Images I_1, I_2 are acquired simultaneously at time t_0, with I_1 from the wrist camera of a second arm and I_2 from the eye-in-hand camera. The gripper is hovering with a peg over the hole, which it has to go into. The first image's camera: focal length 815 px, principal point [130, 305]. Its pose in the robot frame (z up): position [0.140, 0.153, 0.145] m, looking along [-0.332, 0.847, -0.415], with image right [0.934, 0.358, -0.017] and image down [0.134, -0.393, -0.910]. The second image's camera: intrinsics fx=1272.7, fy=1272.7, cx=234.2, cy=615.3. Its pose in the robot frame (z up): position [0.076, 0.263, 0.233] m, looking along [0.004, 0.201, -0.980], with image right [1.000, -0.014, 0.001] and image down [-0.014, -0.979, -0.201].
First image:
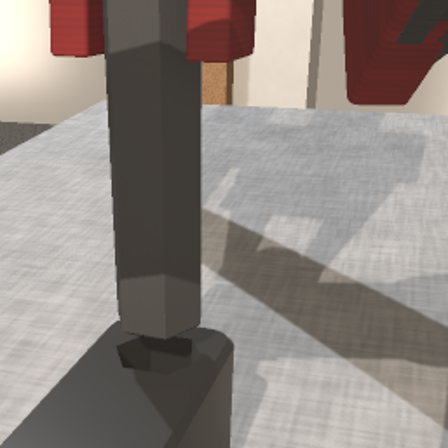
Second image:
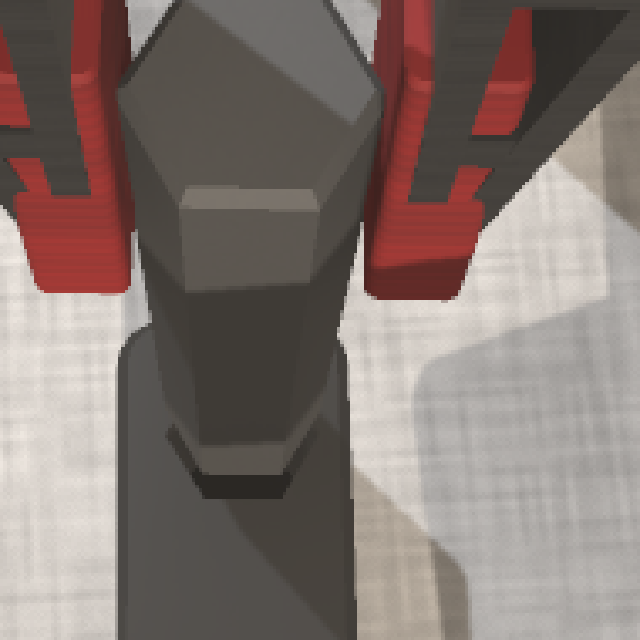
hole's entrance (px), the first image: [158, 352]
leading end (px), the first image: [158, 321]
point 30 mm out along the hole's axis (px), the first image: [158, 244]
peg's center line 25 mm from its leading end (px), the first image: [156, 230]
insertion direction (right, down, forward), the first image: [0.02, 0.91, 0.41]
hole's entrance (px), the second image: [242, 434]
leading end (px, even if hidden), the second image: [242, 412]
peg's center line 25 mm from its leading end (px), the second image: [244, 352]
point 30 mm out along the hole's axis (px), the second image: [244, 356]
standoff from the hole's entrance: 9.0 mm
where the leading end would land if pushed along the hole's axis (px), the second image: [242, 433]
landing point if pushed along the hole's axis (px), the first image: [158, 352]

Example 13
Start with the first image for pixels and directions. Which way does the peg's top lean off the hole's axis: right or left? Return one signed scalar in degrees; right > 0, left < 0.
-1.1

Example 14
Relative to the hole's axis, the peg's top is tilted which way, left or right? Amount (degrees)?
1.1° left

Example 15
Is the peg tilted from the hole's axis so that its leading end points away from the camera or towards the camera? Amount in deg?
3.2° away

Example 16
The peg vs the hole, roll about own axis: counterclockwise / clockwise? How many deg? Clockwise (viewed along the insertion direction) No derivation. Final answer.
2.0° clockwise
